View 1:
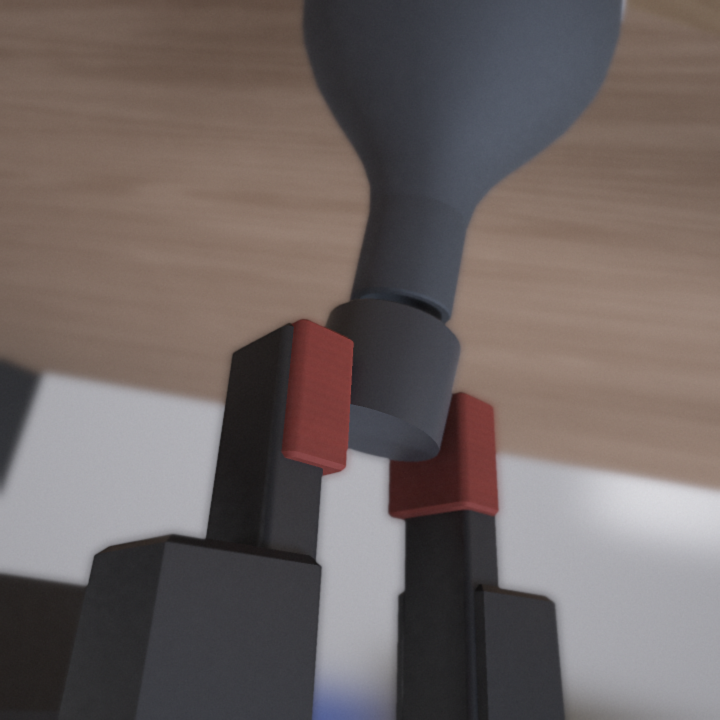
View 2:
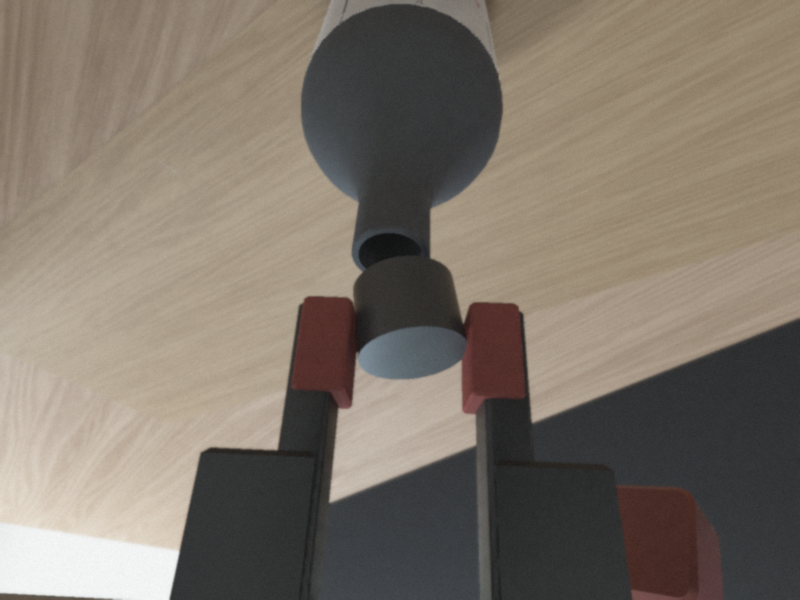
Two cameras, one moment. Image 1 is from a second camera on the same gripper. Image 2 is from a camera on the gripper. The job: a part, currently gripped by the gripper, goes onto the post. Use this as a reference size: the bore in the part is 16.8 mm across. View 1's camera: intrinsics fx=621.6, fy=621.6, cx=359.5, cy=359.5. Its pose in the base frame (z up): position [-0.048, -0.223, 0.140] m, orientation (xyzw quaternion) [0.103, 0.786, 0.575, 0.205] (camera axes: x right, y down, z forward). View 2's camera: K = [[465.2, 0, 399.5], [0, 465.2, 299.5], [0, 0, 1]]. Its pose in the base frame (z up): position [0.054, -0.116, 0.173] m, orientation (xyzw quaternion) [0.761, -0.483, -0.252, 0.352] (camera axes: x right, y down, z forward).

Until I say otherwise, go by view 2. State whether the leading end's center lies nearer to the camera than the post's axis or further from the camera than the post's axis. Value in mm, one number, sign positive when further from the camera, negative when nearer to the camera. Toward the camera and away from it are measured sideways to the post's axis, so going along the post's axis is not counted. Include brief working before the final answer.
View 2: leading end at [403, 287], post at [390, 256]
View 1: leading end at [393, 335], post at [399, 310]
Let g be the gap along the axis, d the offset away from view 2's camera, and s the offset to the right in view 2
s ≈ 2.9 mm
In view 2 it looks 5.8 mm out along the axis: 0.72 g + 0.69 d - 0.01 s = 5.8
In view 1 it looks 3.8 mm out along the axis: 0.94 g - 0.24 d - 0.24 s = 3.8
Solving: g = 5.5 mm, d = 2.7 mm
So: 2.7
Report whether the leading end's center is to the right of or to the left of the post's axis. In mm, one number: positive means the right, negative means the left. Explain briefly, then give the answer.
Leading end at [403, 287], post at [390, 256]
Gap along the axis ≈ 5.5 mm
Pushed straight on, it lands at [404, 266]
Its miss has a component of 13.9 px to the right
Scale that way ≈ 4.85 px/mm
Offset = 13.9 / 4.85 = 2.9 mm
So: 2.9
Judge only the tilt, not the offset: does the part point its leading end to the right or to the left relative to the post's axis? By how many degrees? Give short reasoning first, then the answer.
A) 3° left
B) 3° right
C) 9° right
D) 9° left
Leading end at [403, 287]
10 mm back along its center line: [409, 329]
If it were straight, that would be at [401, 327]
The difference has a component of 8.6 px to the right
At about 5.3 px/mm, that's 8.6 / 5.3 = 1.6 mm
Its back end leans asin(1.6 / 10) = 9° that way, so its leading end points to the left
So: D
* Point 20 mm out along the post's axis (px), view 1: [374, 436]
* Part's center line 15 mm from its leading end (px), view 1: [367, 430]
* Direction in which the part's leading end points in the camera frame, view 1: [0.26, -0.87, 0.41]
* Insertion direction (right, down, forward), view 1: [0.20, -0.95, 0.26]
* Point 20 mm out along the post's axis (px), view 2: [384, 338]
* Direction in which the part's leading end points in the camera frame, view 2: [-0.12, -0.82, 0.56]
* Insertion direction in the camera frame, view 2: [0.04, -0.78, 0.62]
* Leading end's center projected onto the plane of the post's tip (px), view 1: [400, 301]
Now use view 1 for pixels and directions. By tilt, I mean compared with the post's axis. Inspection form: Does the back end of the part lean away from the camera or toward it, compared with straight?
The back end leans 9° toward the camera.
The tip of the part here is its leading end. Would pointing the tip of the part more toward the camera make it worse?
No
